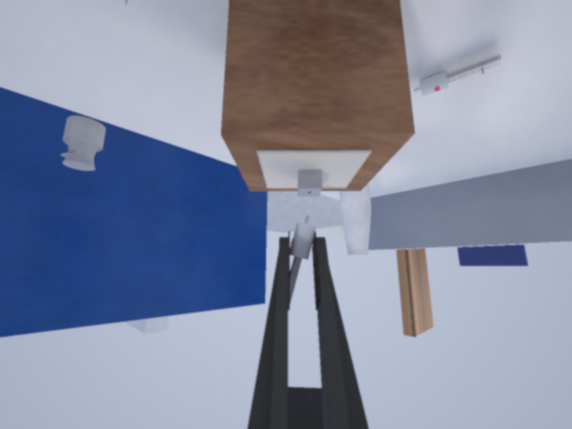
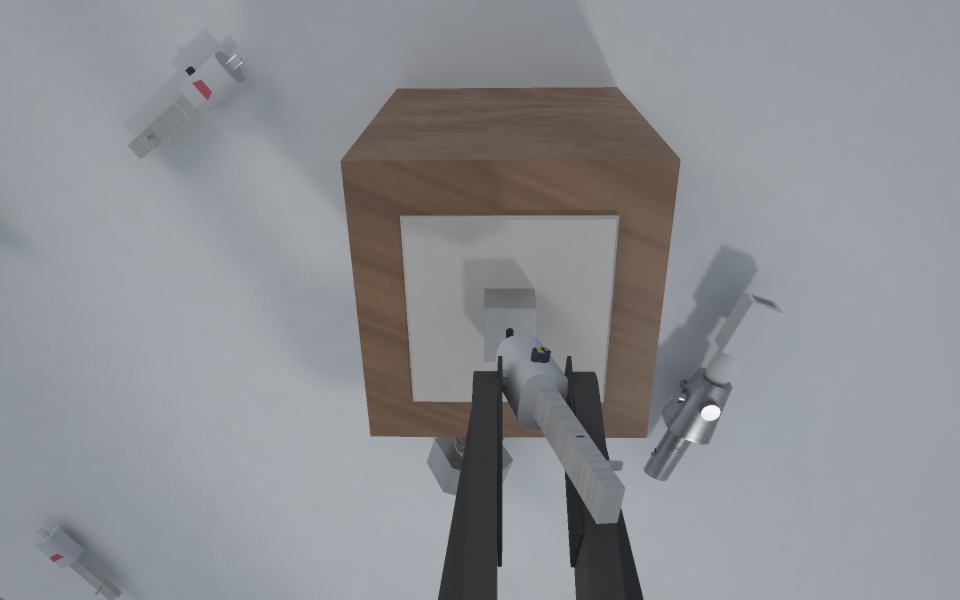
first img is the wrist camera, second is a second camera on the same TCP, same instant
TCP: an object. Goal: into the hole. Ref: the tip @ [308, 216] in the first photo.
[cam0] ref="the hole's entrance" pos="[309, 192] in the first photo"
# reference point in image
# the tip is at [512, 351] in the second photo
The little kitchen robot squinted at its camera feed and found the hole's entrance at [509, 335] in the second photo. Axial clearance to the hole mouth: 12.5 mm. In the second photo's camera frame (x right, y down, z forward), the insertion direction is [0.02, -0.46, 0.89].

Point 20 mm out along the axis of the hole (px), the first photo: [309, 228]
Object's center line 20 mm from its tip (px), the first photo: [299, 251]
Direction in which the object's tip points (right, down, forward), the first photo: [0.26, -0.96, 0.11]
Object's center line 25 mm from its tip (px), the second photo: [548, 407]
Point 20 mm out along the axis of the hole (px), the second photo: [510, 382]
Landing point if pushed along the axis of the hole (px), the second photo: [511, 324]
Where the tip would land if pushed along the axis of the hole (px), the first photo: [308, 194]

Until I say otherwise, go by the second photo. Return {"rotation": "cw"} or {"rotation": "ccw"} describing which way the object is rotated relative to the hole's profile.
{"rotation": "cw"}

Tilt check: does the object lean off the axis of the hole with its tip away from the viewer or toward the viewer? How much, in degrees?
5° away

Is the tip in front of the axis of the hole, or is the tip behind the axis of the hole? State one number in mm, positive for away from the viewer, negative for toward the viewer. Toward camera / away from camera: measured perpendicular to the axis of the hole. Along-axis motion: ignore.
-3.1

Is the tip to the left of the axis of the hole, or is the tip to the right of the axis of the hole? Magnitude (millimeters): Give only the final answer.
0.4 mm right

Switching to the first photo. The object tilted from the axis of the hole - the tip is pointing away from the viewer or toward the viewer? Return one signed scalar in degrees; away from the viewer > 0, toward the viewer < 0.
-4

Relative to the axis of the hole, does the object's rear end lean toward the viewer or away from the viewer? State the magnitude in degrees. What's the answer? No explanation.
4° away

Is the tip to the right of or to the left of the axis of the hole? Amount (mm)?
0.6 mm left
